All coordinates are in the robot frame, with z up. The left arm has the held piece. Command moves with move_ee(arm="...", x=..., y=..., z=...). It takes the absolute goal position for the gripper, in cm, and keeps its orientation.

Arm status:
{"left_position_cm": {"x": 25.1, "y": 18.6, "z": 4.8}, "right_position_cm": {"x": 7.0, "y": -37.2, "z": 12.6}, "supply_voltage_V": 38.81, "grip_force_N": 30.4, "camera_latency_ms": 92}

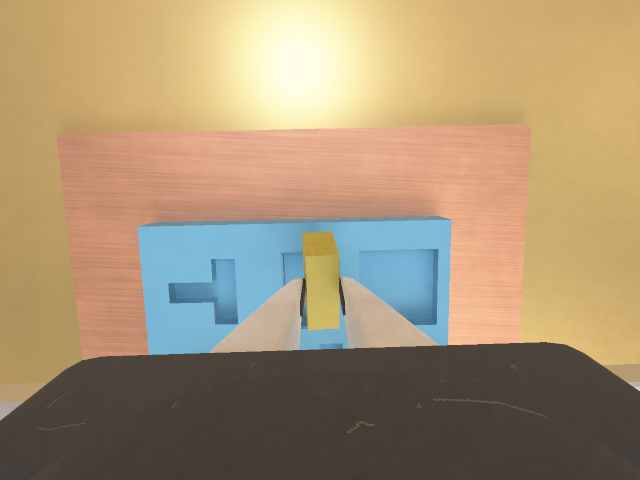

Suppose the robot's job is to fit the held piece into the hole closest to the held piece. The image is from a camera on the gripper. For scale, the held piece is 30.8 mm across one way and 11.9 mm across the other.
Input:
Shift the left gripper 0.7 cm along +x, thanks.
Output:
move_ee(arm="left", x=25.8, y=18.6, z=4.8)
